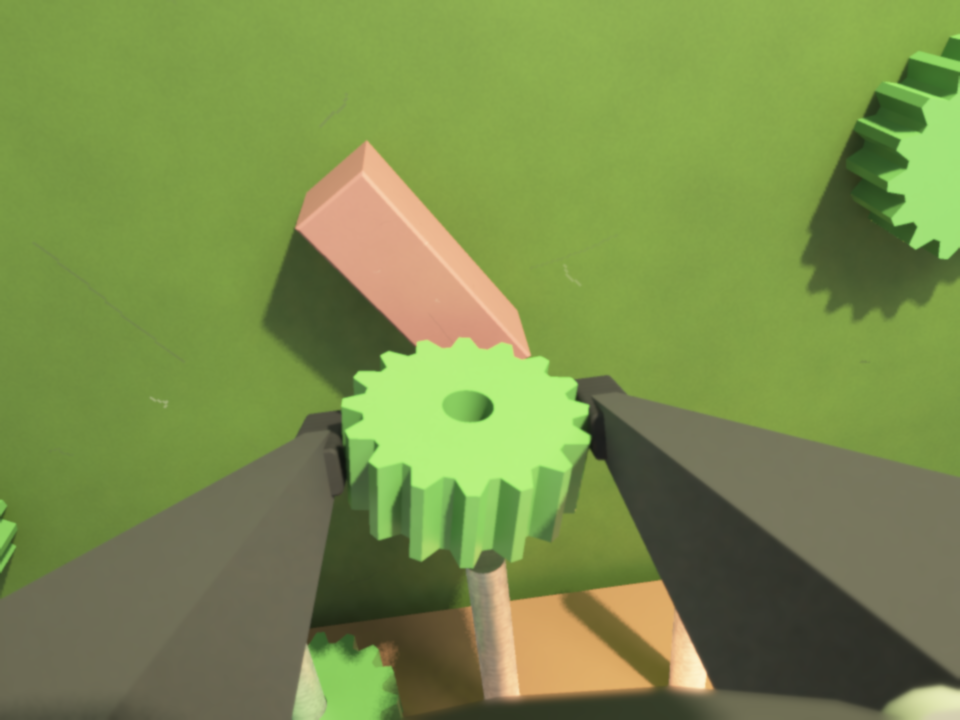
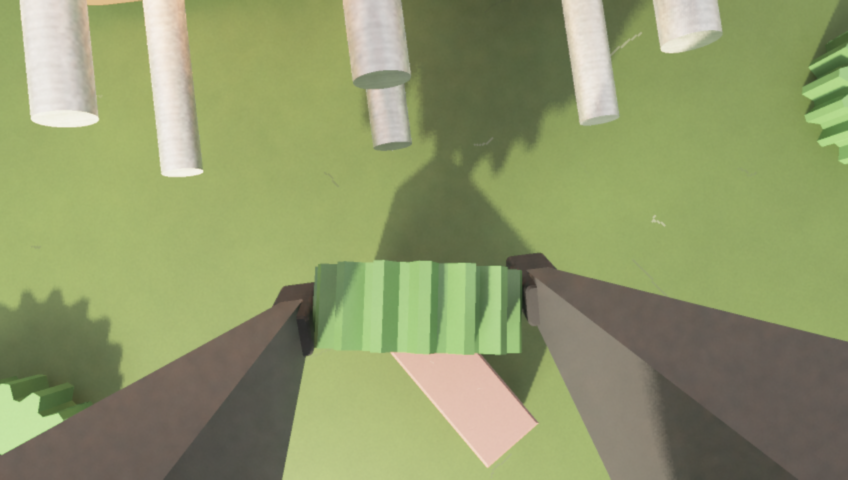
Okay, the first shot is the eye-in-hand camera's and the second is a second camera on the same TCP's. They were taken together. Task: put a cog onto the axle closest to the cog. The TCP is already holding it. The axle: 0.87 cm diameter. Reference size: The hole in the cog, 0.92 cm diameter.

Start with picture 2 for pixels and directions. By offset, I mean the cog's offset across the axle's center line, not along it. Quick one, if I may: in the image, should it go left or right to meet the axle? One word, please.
left
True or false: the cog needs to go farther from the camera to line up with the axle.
True
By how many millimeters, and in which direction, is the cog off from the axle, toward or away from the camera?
5.5 mm toward the camera
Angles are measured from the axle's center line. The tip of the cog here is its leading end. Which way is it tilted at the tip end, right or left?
right
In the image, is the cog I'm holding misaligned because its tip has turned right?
Yes
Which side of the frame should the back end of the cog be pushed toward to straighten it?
Right
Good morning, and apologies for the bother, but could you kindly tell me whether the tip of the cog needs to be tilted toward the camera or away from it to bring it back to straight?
Toward
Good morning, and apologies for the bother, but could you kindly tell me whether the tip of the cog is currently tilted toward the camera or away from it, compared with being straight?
Away
